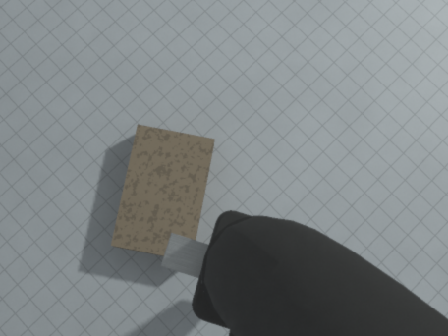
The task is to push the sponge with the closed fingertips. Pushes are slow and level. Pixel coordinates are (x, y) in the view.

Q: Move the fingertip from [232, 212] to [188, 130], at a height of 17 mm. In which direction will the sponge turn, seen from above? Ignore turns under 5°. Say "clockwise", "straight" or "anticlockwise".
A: anticlockwise
